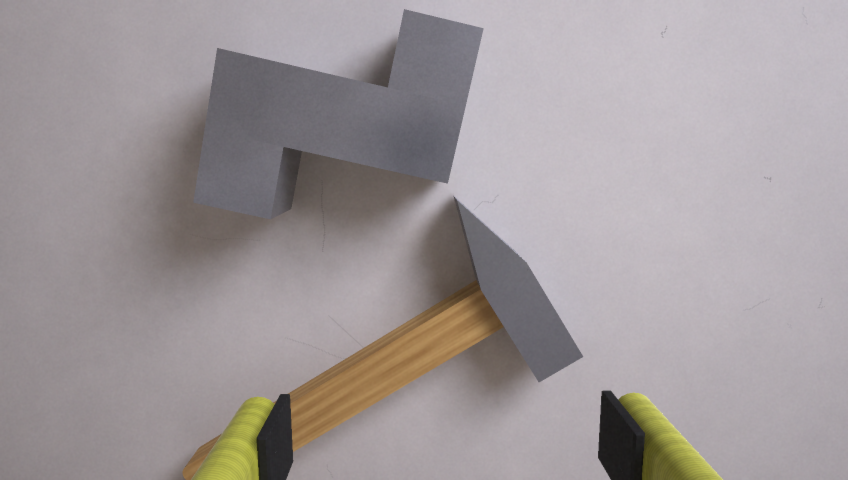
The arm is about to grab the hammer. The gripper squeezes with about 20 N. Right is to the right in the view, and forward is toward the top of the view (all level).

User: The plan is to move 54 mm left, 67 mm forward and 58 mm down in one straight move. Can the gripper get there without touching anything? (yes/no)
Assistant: yes
